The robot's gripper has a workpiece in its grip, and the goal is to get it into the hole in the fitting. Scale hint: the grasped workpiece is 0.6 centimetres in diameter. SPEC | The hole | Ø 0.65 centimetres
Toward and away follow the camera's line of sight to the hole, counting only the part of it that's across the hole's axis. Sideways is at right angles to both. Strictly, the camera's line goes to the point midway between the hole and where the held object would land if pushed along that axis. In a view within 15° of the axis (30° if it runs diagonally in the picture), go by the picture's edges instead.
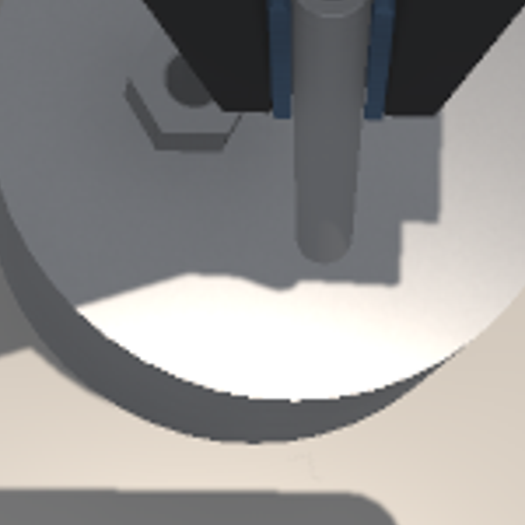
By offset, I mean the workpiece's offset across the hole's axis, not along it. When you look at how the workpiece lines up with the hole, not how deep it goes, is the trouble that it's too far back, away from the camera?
No
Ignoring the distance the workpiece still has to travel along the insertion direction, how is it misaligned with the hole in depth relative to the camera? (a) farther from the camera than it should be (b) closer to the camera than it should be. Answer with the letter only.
b
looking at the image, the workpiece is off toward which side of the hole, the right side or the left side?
the right side
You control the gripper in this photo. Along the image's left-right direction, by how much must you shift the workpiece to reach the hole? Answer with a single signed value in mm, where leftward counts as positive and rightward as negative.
+20.2 mm
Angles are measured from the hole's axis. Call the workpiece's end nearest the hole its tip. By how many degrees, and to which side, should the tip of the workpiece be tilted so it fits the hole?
9° to the left
